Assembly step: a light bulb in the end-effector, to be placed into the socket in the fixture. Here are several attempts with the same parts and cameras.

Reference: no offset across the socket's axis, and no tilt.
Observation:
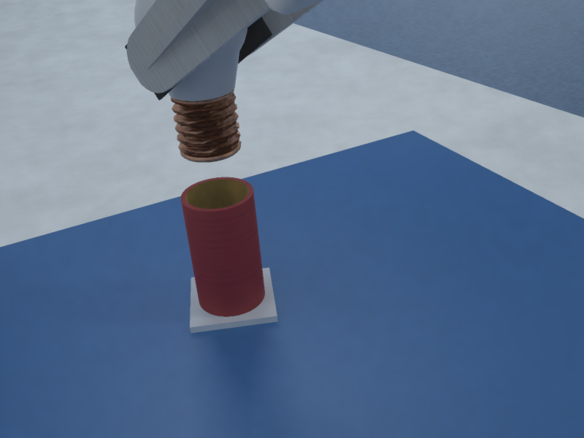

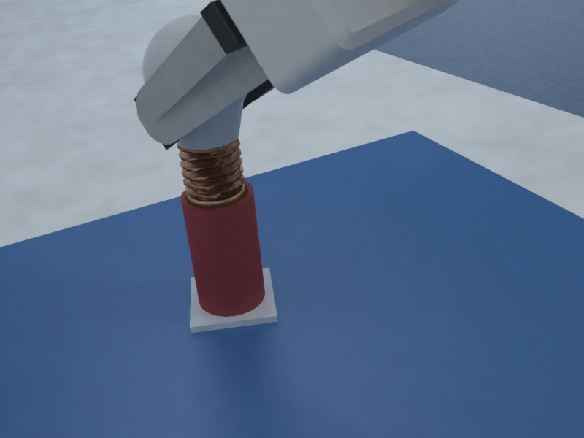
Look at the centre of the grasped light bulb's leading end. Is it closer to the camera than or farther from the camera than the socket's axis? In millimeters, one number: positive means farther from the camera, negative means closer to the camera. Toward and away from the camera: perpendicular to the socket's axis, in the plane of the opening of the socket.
0
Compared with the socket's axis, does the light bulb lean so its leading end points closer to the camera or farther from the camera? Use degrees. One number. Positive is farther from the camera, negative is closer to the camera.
0
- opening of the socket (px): (217, 193)

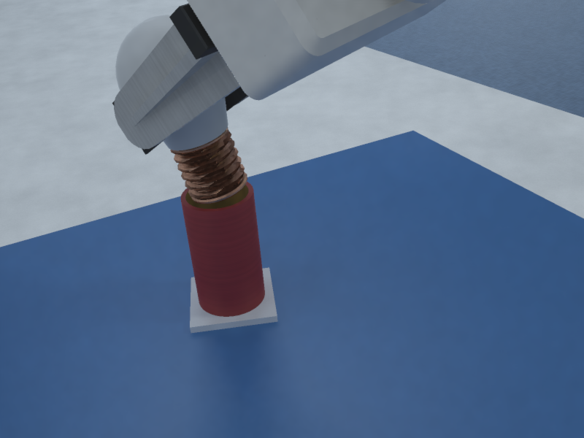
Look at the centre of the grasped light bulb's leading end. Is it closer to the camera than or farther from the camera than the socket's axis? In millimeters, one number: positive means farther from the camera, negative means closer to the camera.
-1
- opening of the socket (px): (217, 193)

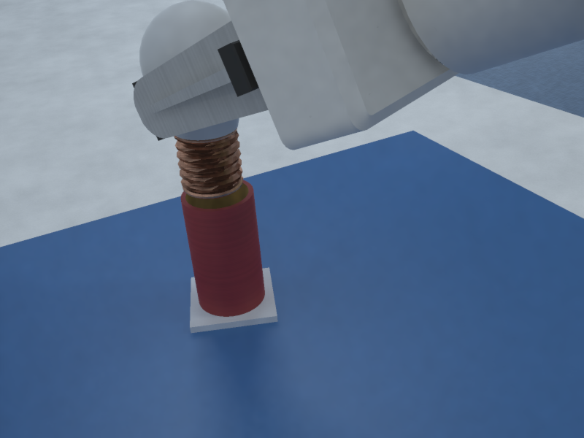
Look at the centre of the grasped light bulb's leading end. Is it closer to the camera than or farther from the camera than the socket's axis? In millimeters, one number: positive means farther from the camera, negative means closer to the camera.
-5
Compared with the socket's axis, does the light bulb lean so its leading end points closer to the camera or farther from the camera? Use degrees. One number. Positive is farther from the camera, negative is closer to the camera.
0
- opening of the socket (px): (217, 193)

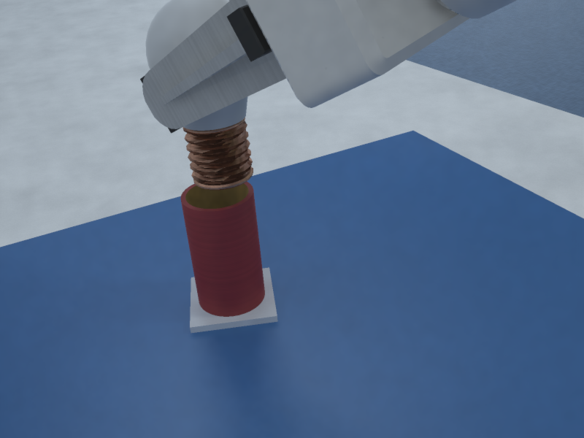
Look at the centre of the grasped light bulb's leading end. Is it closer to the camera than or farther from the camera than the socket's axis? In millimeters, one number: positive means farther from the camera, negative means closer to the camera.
-3
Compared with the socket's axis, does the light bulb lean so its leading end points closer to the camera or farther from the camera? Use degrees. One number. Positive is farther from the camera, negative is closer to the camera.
-2
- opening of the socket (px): (217, 193)

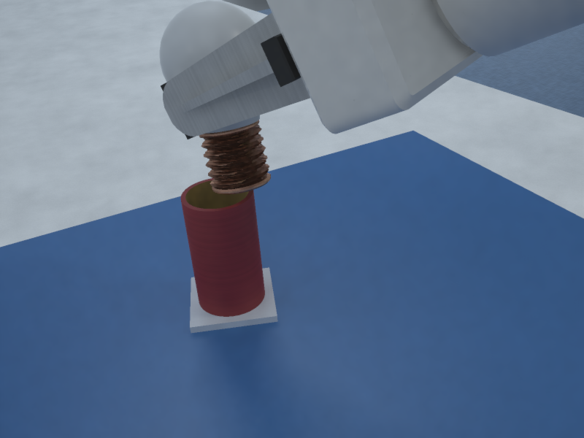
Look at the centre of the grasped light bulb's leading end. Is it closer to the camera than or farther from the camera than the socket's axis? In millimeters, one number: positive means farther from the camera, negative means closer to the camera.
-5
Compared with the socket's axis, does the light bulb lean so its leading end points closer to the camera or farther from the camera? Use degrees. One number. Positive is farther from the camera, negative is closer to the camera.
-11
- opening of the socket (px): (217, 193)

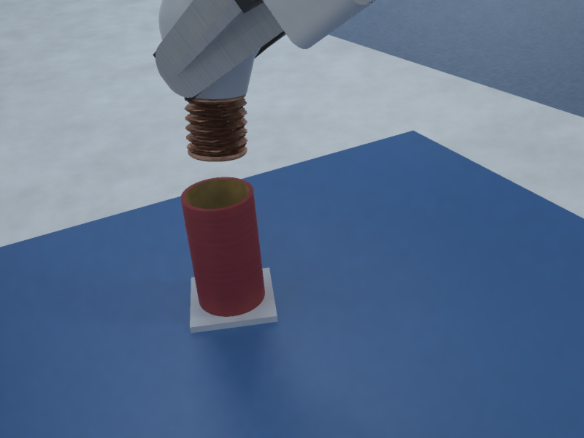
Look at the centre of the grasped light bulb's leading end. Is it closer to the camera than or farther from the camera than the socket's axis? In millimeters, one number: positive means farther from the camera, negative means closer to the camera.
7
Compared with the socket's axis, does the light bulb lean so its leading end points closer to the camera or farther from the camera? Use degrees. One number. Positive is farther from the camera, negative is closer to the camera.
-6
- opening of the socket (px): (217, 193)

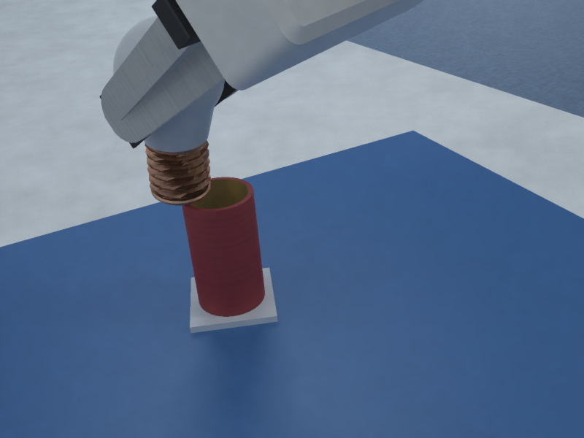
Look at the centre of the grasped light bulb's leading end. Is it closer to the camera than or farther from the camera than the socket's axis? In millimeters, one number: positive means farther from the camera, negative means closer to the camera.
3
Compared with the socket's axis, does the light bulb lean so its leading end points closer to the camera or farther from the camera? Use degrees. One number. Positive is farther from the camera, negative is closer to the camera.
7
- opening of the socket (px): (217, 193)
